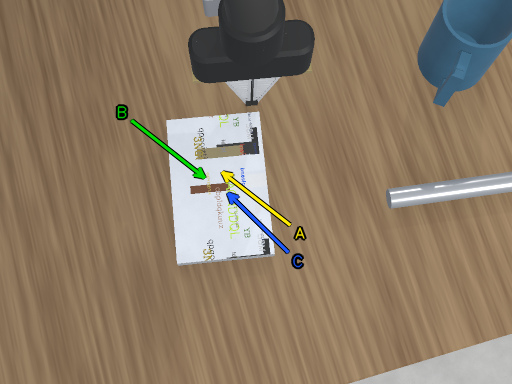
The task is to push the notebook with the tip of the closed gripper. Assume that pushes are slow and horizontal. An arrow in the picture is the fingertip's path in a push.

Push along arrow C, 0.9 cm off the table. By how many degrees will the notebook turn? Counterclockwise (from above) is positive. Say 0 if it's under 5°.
-12
